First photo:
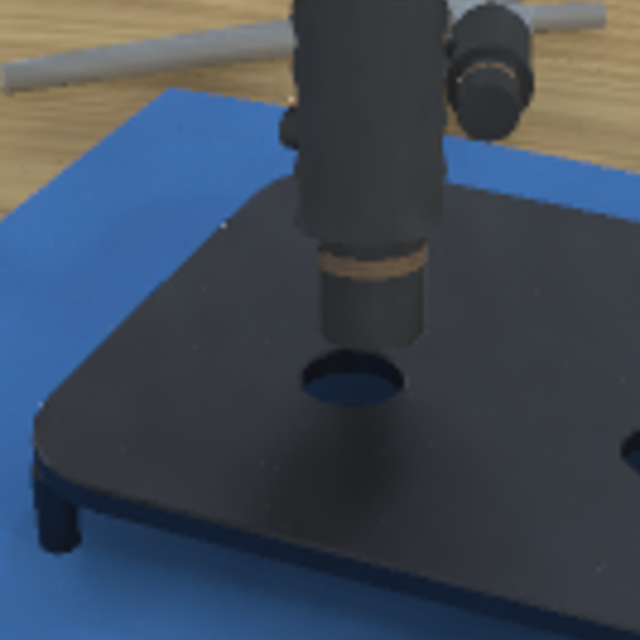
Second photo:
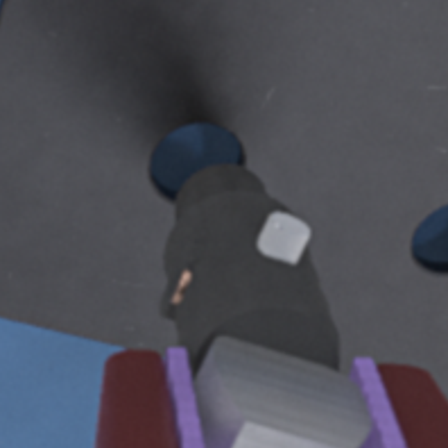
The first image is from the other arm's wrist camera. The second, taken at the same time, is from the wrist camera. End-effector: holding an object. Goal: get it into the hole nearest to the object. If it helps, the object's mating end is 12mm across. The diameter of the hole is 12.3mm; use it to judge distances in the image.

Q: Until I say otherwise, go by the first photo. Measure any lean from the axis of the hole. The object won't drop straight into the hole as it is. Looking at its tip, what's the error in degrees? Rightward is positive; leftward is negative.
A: +2°
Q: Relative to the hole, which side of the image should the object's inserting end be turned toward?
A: Left
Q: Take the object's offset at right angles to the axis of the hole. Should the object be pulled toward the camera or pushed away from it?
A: pushed
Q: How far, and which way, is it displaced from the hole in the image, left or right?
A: 2.2 mm right
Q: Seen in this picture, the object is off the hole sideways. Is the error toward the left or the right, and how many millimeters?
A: Toward the right, 2.2 mm
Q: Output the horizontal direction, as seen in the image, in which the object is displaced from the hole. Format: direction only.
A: right
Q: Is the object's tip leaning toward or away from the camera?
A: It's leaning toward the camera.
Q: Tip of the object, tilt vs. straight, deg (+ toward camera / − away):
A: 9°
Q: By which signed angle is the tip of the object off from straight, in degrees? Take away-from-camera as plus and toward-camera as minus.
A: -9°
